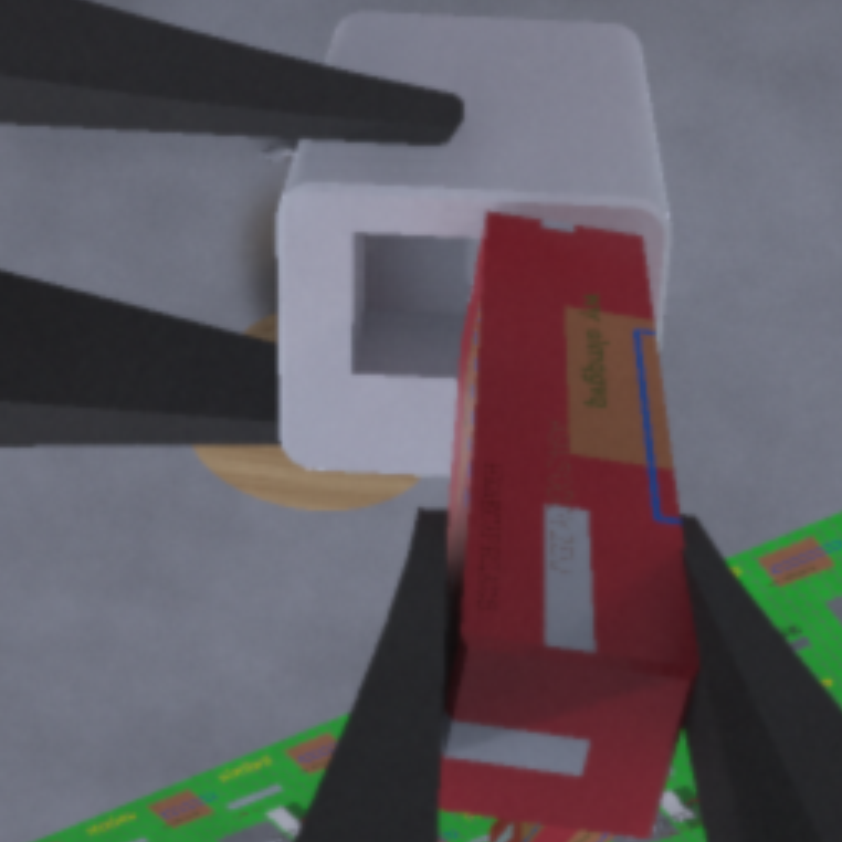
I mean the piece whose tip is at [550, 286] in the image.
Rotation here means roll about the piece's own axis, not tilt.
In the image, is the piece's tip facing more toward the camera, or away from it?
Away
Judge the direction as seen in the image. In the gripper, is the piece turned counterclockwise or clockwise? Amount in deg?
Clockwise, 7 deg
